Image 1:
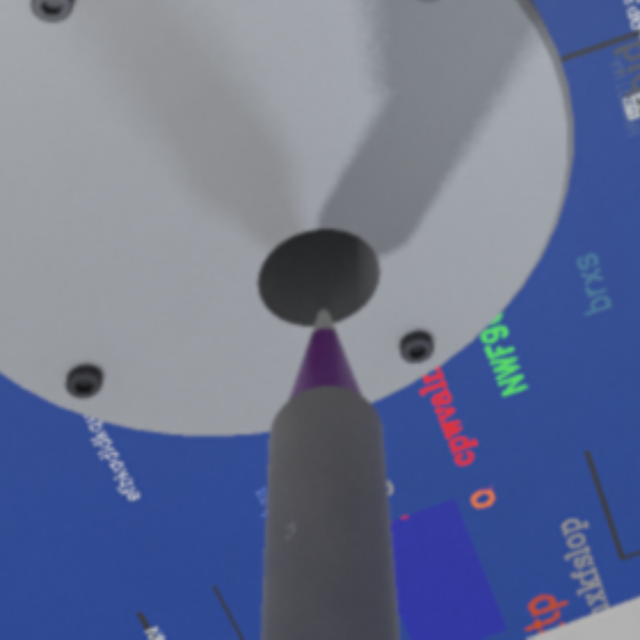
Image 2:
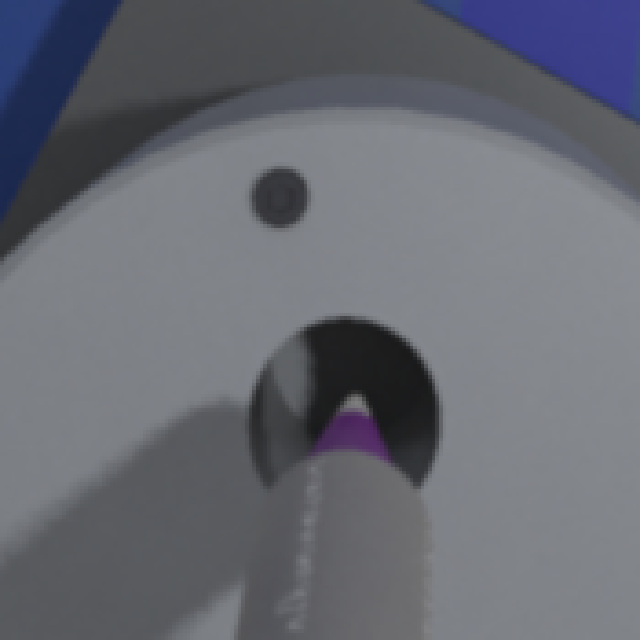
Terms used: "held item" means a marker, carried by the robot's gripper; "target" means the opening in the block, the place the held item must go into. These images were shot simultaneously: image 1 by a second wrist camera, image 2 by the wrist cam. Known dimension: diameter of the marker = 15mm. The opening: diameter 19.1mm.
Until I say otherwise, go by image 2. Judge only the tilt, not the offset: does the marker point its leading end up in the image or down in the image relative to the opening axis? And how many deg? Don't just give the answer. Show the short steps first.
Leading end at (355, 402)
30 mm back along its center line: (341, 551)
If it were straight, that would be at (348, 476)
The difference has a component of 77.0 px down in the image
At about 13.46 px/mm, that's 77.0 / 13.46 = 5.7 mm
Its back end leans asin(5.7 / 30) = 11° that way, so its leading end points up in the image
So: 11° up
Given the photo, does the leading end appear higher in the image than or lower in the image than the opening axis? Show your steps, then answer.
Leading end at (355, 402), opening at (344, 422)
Gap along the axis ≈ 4.6 mm
Pushed straight in, it lands at (356, 393)
Its miss has a component of 29.3 px up in the image
Scale that way ≈ 11.22 px/mm
Offset = 29.3 / 11.22 = 2.6 mm
So: Higher
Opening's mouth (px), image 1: (319, 278)
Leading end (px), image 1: (323, 313)
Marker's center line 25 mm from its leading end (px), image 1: (325, 418)
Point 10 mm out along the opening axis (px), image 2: (342, 445)
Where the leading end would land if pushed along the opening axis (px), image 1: (321, 292)
